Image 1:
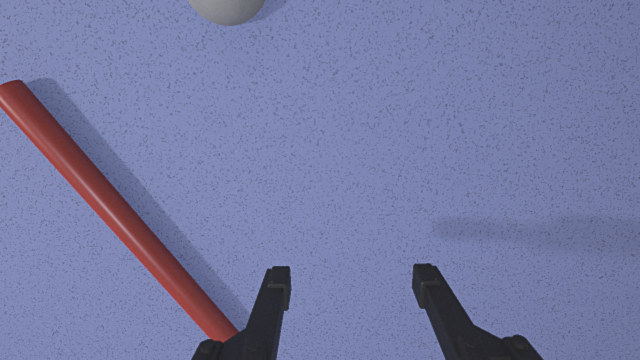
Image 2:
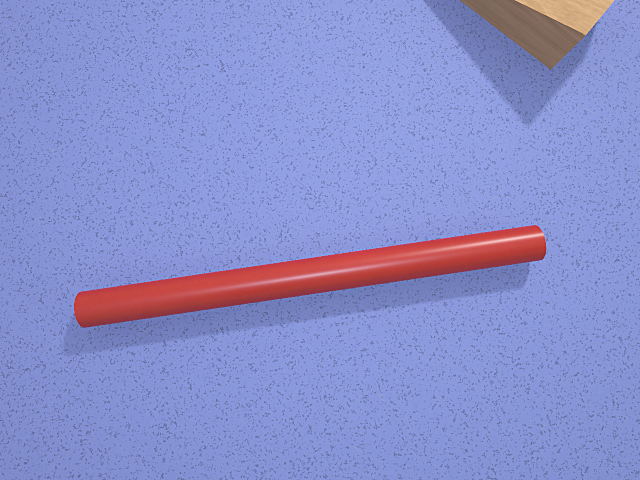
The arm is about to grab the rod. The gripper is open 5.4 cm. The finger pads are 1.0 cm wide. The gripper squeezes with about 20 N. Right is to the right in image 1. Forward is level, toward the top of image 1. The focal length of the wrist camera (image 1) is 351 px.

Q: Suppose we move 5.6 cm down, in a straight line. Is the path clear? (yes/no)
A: yes

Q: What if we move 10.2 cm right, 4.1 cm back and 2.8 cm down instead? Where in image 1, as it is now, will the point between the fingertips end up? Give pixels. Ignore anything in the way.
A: (529, 312)

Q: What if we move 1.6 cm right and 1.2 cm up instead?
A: (392, 294)

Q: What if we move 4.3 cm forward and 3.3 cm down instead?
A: (348, 164)

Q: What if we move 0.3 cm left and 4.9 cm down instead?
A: (339, 226)
